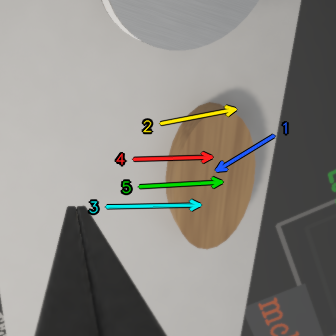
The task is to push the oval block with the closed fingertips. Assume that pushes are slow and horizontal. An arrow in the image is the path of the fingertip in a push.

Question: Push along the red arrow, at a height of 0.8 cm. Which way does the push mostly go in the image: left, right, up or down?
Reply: right

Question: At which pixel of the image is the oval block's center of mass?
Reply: [208, 179]

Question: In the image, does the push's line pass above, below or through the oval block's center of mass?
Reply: Above it

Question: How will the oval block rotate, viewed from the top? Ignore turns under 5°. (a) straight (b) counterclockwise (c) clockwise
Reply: c
